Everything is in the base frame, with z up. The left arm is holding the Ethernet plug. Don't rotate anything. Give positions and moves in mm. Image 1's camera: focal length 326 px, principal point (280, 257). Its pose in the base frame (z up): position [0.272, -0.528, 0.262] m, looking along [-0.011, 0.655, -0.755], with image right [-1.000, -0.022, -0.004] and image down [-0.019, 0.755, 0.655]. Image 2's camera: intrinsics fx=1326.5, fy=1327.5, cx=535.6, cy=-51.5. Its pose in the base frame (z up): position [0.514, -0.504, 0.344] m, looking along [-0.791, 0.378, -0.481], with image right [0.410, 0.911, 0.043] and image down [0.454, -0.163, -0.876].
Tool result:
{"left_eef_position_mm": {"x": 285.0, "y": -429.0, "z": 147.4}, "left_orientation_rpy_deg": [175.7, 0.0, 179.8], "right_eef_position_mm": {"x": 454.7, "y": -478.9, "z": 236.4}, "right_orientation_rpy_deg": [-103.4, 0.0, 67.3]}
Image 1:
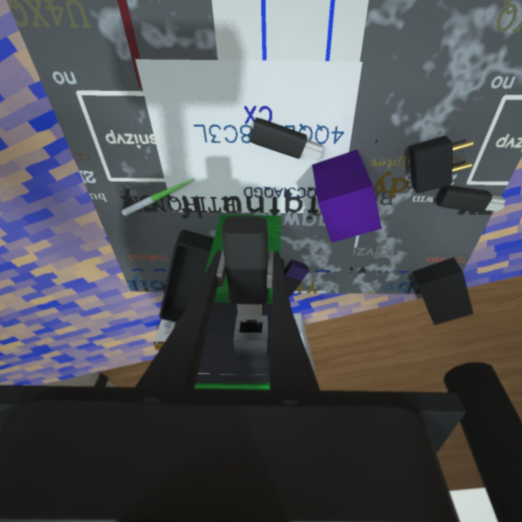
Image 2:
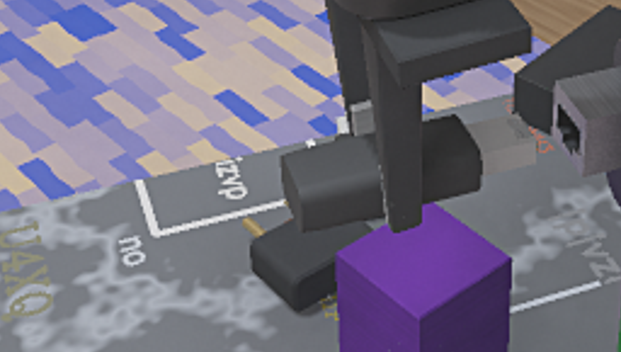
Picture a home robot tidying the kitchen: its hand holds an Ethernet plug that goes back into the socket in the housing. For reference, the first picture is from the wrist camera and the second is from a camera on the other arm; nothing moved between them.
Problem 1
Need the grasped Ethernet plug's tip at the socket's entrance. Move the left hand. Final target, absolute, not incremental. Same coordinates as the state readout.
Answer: {"x": 285.0, "y": -418.1, "z": 147.1}
